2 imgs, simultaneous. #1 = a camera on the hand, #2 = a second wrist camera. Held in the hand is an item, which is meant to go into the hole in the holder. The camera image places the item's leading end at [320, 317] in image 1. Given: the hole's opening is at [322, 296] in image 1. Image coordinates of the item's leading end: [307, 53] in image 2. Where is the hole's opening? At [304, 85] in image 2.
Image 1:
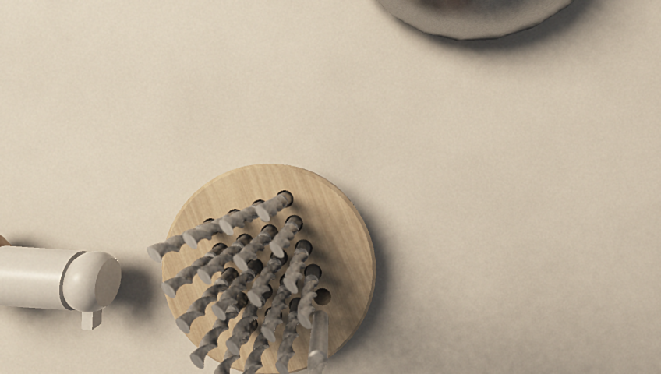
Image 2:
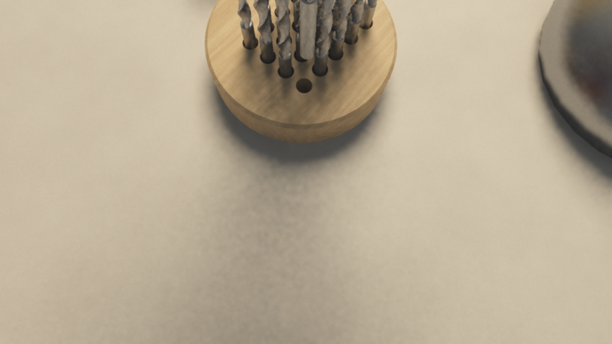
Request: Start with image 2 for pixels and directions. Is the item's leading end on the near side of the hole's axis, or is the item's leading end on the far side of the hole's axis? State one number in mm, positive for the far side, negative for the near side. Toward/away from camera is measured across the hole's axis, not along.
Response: 0

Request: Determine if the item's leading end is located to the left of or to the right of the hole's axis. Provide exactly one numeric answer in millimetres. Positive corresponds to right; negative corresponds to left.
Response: 1

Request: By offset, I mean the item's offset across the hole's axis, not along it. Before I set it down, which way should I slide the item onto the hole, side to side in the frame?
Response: Left

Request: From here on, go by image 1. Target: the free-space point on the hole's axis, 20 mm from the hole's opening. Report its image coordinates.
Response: [320, 317]

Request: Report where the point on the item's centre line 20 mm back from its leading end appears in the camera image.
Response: [318, 346]

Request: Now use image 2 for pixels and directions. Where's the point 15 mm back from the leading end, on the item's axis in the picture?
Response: [307, 25]

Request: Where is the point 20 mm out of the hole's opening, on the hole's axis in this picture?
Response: [305, 57]

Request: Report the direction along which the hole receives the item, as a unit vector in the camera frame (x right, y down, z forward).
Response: [-0.02, 0.25, 0.97]

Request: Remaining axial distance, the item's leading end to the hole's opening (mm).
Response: 22 mm

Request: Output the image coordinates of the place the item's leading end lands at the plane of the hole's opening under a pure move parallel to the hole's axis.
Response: [305, 84]

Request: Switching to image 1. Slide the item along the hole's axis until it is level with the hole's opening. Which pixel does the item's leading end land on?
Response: [322, 294]

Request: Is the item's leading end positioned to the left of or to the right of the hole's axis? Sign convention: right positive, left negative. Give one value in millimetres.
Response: 0

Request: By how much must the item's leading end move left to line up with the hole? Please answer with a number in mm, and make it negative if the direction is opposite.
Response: 0
